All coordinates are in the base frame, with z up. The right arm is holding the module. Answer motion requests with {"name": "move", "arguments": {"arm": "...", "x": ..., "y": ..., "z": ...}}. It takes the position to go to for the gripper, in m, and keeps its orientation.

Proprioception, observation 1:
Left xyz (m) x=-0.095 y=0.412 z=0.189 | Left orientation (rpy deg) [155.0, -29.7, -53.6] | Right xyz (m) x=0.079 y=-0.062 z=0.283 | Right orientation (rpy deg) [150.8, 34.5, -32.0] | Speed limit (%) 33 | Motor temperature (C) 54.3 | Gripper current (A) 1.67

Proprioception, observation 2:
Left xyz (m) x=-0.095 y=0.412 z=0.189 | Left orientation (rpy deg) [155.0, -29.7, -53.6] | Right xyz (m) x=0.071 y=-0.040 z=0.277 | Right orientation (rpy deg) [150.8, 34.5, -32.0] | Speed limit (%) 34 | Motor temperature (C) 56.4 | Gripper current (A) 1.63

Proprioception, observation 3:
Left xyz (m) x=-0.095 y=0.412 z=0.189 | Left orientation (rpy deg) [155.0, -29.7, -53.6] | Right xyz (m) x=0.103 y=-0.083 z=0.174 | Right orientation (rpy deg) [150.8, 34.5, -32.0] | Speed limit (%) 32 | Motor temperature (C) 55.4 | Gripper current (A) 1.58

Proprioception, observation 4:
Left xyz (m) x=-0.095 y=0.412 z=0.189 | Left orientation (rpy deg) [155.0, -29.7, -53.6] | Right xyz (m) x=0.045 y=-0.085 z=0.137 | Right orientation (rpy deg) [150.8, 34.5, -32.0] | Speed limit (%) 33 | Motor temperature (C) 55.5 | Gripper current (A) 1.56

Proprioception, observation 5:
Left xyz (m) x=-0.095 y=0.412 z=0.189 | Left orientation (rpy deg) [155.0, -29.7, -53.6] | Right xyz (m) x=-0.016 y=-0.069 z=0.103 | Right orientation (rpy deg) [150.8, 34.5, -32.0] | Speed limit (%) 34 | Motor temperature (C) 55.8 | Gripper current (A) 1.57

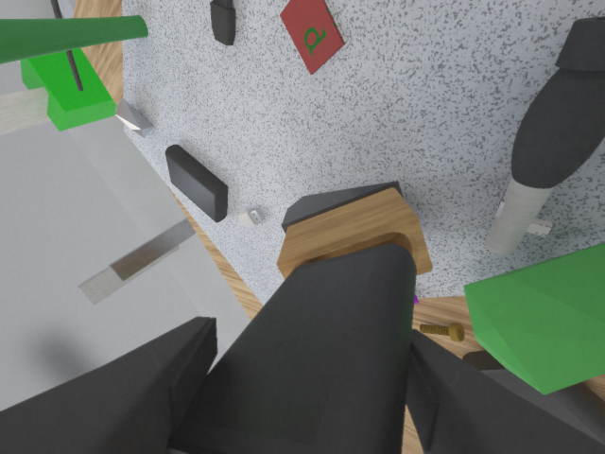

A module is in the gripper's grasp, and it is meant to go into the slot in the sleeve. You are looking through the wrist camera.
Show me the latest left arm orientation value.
[155.0, -29.7, -53.6]
